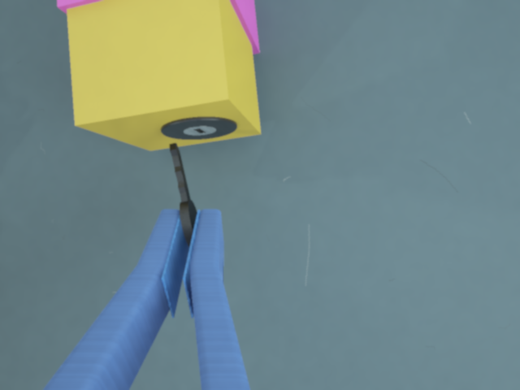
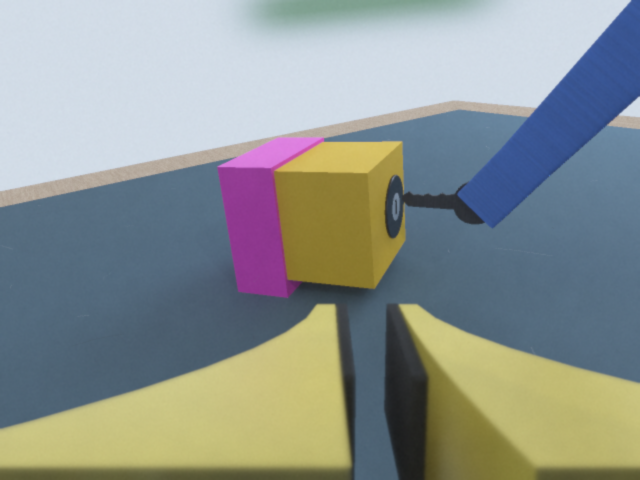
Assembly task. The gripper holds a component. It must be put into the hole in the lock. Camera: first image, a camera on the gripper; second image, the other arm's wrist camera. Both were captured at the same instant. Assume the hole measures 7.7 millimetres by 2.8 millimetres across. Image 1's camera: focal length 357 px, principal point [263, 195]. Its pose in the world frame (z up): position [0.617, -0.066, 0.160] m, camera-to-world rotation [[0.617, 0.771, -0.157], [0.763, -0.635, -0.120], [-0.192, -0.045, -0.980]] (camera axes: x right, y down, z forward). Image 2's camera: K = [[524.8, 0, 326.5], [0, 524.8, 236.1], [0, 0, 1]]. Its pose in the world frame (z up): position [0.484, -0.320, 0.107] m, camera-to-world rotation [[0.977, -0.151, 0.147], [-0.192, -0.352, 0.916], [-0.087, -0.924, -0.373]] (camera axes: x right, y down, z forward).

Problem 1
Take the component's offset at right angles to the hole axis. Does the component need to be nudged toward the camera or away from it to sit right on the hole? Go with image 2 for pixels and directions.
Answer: Away from it
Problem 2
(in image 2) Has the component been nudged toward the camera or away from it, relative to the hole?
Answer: Toward it
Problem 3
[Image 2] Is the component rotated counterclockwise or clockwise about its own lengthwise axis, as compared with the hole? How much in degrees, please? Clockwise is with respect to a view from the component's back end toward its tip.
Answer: Clockwise, 11°
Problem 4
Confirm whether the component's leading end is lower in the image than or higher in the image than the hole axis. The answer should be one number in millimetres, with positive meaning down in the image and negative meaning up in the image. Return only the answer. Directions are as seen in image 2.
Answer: -4.5
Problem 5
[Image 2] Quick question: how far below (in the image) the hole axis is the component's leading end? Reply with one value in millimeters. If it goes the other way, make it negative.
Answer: -4.5
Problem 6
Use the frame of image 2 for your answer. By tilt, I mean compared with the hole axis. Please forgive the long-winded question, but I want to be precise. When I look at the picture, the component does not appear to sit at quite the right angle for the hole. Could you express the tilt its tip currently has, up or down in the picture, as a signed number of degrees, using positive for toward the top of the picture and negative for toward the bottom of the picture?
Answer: +2°
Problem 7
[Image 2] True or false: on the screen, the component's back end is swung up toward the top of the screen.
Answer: False
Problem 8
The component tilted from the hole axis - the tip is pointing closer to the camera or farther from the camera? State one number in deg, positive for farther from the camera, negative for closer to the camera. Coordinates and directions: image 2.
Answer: -7
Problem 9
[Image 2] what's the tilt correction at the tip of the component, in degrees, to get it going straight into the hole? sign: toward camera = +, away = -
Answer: -7°
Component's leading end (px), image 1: [173, 143]
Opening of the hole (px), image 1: [199, 130]
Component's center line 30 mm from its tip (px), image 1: [190, 217]
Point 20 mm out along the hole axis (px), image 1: [204, 178]
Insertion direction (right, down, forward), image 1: [-0.10, -0.99, 0.07]
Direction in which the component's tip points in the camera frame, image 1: [-0.23, -0.97, 0.02]
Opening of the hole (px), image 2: [396, 206]
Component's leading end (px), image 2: [402, 197]
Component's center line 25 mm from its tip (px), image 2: [457, 201]
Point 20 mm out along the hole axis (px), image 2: [437, 208]
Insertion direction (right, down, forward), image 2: [-0.93, -0.06, 0.37]
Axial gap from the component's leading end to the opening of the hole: 5.6 mm
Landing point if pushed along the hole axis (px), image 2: [390, 197]
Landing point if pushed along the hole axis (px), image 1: [171, 129]
